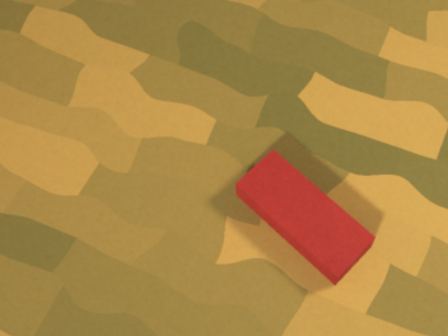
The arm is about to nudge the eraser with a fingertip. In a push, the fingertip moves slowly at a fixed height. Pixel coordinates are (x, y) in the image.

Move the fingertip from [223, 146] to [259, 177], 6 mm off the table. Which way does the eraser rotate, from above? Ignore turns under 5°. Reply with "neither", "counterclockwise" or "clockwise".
neither
